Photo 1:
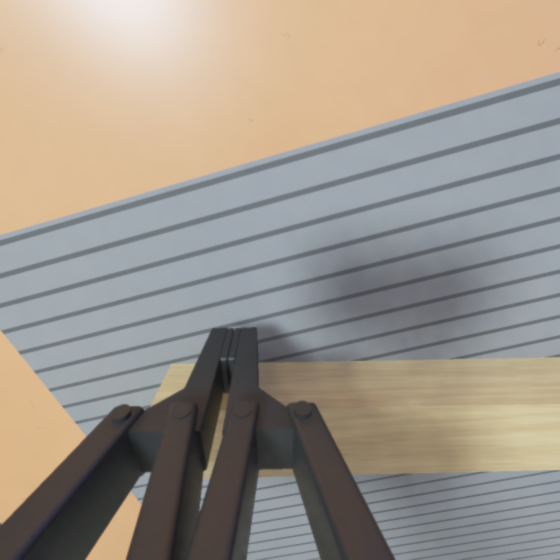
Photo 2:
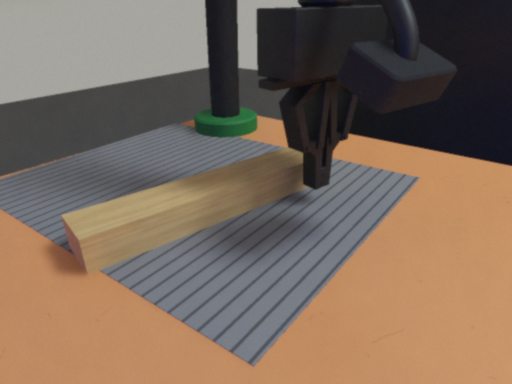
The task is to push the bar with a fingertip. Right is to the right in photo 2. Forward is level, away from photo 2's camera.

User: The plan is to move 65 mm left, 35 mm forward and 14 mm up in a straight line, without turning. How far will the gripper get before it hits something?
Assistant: About 18 mm
